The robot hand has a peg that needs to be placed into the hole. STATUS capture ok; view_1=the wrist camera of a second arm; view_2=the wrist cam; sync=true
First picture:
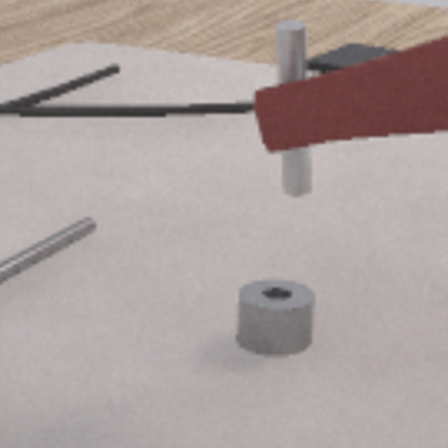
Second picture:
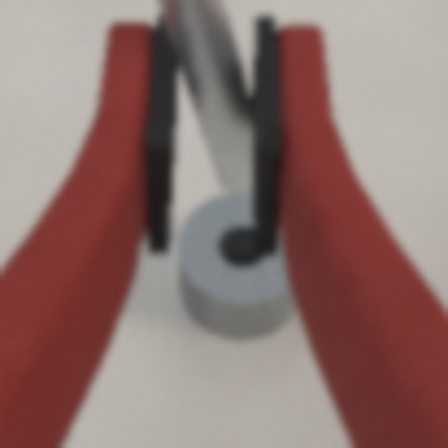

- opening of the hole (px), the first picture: [276, 293]
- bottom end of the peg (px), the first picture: [297, 189]
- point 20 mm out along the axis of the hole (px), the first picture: [281, 212]
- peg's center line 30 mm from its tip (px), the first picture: [292, 66]
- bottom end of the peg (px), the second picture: [242, 170]
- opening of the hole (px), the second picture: [242, 246]
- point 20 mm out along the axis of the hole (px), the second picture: [247, 168]
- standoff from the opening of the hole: 26.7 mm
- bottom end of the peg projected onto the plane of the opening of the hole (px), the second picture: [237, 275]
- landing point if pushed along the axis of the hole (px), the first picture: [291, 299]
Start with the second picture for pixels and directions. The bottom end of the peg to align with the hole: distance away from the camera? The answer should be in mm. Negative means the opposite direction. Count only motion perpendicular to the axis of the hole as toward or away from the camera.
4.6
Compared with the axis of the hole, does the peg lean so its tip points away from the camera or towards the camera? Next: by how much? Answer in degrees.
away, 1 degree
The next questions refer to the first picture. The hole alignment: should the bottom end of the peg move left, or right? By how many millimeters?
left, 3.3 mm
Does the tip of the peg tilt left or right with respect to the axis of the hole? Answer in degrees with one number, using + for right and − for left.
5
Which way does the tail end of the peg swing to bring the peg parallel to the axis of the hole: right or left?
right
